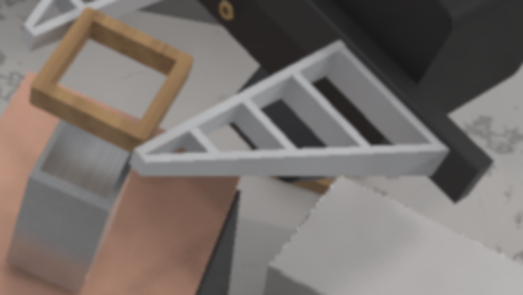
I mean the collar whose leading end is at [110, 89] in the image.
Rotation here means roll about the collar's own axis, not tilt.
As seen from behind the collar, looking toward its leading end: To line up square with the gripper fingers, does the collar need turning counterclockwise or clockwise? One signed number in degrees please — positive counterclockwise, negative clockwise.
-25.9
